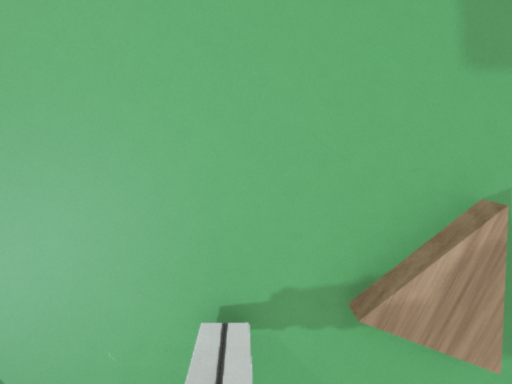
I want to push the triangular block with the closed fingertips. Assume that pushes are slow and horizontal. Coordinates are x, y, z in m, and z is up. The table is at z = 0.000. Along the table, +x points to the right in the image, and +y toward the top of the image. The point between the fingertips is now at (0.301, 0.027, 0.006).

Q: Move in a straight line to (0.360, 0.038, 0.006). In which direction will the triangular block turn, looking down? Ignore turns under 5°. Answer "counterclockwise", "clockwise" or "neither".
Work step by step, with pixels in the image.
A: The push goes from (225, 332) to (376, 306).
In the image, it goes mostly right.
The center of mass is at (444, 294).
The push's line passes through the center of mass.
Pushing right, through the center of mass, slides it with almost no turn.
Answer: neither
